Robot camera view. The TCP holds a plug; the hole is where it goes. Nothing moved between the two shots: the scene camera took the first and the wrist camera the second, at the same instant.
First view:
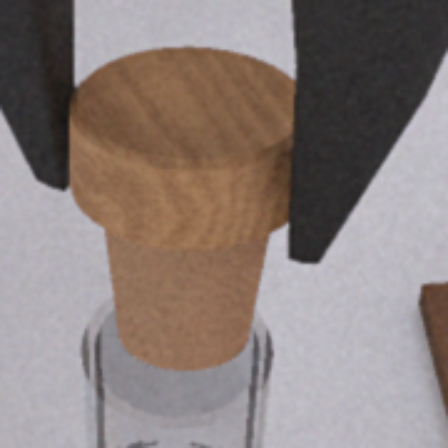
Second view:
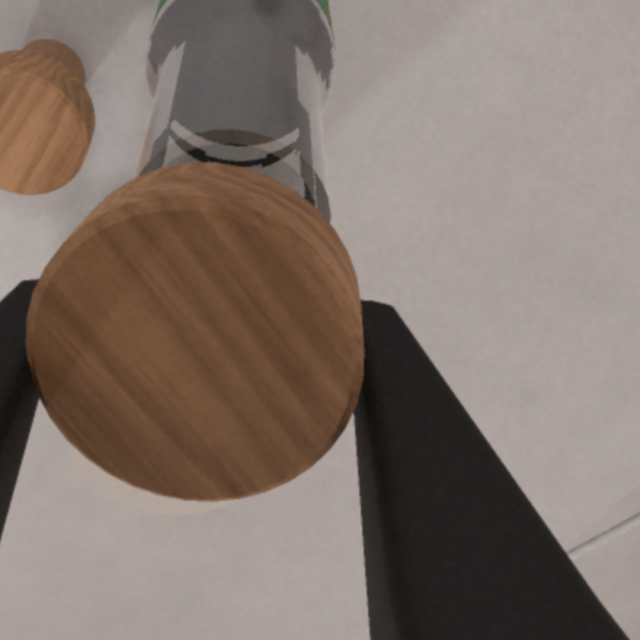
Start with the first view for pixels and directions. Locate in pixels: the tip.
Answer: (183, 330)
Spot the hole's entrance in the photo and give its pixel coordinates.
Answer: (177, 350)
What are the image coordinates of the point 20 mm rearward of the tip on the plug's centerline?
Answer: (187, 210)
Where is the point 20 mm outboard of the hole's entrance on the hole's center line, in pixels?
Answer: (179, 258)
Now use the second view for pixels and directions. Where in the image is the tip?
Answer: (232, 237)
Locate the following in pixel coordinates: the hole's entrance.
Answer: (228, 222)
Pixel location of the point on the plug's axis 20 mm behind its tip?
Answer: (213, 295)
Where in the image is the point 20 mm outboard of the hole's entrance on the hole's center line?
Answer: (221, 314)
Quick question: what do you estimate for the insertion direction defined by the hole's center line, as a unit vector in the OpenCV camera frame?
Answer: [0.06, -0.64, 0.77]
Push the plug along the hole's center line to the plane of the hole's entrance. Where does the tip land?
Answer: (234, 220)
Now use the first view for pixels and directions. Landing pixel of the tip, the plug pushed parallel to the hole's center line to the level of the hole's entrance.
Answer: (183, 349)
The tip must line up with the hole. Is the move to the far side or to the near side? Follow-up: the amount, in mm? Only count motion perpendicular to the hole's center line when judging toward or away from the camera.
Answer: 0 mm
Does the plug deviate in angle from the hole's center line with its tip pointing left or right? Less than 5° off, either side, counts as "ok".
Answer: ok
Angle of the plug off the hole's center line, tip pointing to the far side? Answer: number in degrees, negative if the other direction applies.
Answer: -15.2
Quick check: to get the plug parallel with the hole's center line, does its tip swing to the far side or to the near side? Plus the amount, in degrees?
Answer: far side, 15.2°
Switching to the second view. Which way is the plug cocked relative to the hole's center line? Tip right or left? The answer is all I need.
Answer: right
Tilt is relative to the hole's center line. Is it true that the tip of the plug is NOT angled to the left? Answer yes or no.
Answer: yes
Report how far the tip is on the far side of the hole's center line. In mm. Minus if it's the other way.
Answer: 0
